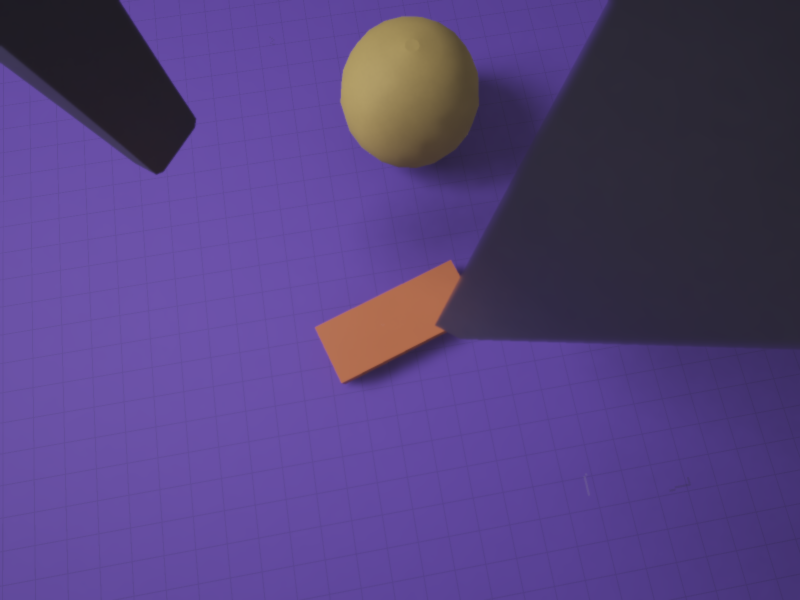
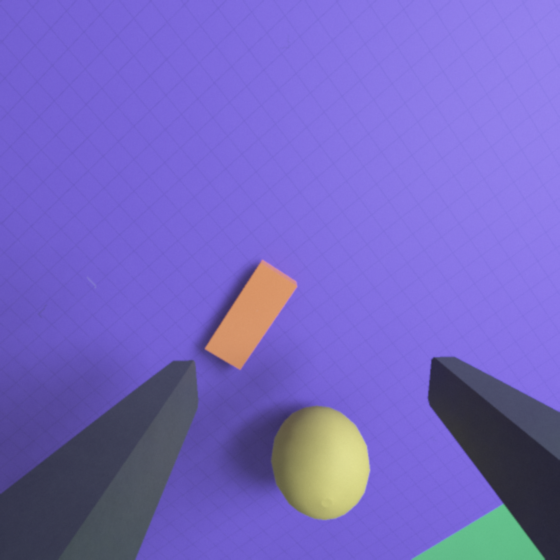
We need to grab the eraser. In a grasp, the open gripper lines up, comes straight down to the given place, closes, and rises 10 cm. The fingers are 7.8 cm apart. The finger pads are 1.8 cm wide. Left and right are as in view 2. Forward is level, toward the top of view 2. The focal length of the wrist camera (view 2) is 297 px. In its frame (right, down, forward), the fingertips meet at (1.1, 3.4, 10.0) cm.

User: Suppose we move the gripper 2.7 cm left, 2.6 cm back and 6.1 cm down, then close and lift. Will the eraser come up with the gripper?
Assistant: No
